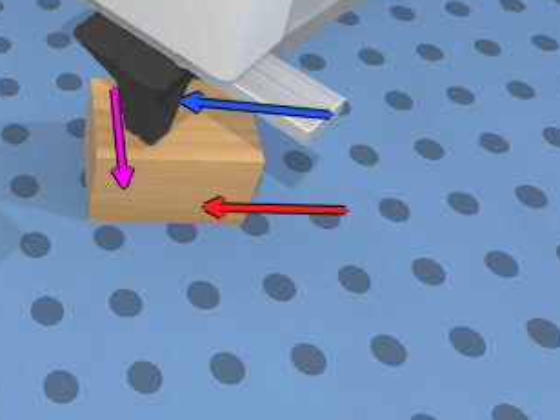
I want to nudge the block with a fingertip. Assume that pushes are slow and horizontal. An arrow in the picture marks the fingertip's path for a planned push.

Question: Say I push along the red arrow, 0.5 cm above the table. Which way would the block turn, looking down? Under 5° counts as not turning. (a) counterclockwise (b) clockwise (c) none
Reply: b
